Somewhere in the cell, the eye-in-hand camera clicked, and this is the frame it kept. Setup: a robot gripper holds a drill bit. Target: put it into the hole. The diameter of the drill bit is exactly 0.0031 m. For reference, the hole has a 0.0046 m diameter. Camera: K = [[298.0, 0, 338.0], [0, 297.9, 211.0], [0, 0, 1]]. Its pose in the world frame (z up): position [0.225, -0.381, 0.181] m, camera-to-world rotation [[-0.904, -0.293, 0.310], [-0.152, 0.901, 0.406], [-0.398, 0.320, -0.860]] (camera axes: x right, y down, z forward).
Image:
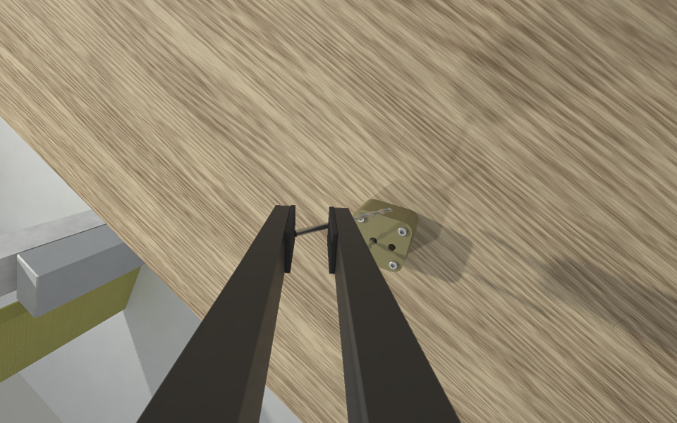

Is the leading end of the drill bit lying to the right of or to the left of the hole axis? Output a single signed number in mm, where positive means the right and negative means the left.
0
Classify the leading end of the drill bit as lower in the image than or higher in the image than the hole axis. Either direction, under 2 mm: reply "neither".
Higher
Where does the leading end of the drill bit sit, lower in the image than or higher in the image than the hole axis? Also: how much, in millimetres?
27 mm higher
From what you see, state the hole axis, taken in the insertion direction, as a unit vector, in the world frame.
[0.00, 0.00, -1.00]
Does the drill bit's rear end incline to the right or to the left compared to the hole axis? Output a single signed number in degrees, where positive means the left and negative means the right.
29
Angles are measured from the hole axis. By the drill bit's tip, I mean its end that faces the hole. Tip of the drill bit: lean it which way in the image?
Left
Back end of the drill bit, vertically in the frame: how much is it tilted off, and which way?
2°, up
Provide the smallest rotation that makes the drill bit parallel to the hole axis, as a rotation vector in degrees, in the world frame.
[3, -29, 0]
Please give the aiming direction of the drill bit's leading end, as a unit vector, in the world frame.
[-0.49, -0.05, -0.87]
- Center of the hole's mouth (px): (391, 247)
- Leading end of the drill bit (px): (390, 209)
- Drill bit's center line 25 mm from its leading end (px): (354, 218)
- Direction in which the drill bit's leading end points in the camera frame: [0.80, -0.18, 0.58]
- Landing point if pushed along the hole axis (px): (395, 204)
